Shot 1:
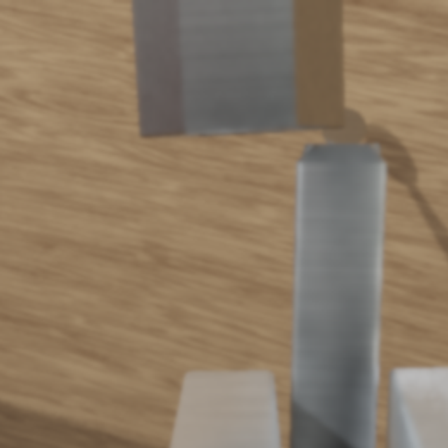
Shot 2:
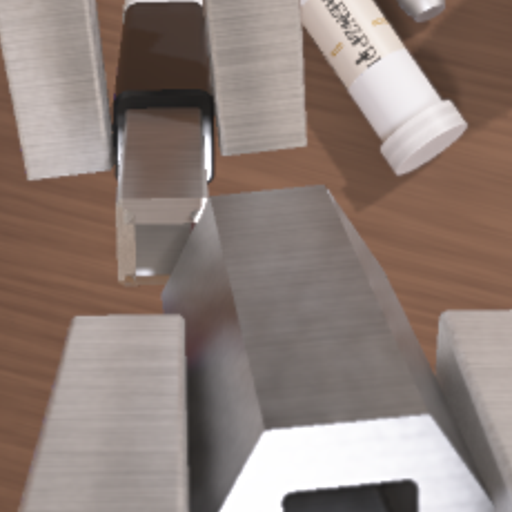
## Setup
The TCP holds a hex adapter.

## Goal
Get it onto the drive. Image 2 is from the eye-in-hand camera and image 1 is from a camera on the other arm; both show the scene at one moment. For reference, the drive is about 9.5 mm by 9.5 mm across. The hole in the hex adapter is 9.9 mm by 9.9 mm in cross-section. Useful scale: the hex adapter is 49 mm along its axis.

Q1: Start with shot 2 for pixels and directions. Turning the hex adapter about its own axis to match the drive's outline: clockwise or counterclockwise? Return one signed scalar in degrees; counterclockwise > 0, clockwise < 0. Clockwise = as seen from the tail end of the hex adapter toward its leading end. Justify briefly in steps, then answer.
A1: Across its leading end, its midline runs from [167, 292] to [376, 270]
Matched to the drive, that would run from [167, 285] to [376, 277]
So it's rolled about 4° counterclockwise
Answer: -4

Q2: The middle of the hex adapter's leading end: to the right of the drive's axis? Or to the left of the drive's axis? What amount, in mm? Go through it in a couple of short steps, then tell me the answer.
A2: Leading end at [272, 281], drive at [162, 249]
Gap along the axis ≈ 1.0 mm
Pushed straight on, it lands at [271, 277]
Its miss has a component of 106.4 px right
Scale that way ≈ 9.78 px/mm
Offset = 106.4 / 9.78 = 10.9 mm
Answer: 10.9 mm right

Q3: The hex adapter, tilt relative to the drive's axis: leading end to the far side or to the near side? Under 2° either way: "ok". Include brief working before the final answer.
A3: Leading end at [272, 281]
30 mm back along its center line: [313, 418]
If it were straight, that would be at [294, 418]
The difference has a component of 1.9 px to the far side
At about 10.5 px/mm, that's 1.9 / 10.5 = 0.2 mm
Its tail end leans asin(0.2 / 30) = 0° that way
Answer: ok

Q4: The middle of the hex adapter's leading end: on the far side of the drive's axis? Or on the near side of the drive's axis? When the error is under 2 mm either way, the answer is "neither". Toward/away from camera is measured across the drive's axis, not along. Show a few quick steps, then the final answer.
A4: Shot 2: leading end at [272, 281], drive at [162, 249]
Shot 1: leading end at [242, 133], drive at [342, 143]
Let g be the gap along the axis, d the offset away from shot 2's camera, and s the offset to the right in shot 2
s ≈ 10.9 mm
In shot 2 it looks 3.1 mm out along the axis: 0.36 g + 0.93 d - 0.09 s = 3.1
In shot 1 it looks 1.0 mm out along the axis: 1.0 g = 1.0
Solving: g = 1.0 mm, d = 4.0 mm
Answer: Far side

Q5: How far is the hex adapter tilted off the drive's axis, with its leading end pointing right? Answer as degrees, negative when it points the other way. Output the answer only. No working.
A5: -3

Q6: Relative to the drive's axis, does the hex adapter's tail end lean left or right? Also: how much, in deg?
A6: 3° right
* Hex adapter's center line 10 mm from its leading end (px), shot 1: [238, 39]
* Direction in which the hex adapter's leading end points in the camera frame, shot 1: [0.04, 0.97, 0.23]
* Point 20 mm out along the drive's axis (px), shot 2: [161, 330]
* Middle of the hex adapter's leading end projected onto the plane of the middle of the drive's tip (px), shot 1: [242, 143]

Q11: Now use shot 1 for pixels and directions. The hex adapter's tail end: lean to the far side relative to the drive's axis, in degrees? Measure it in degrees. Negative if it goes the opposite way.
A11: 0
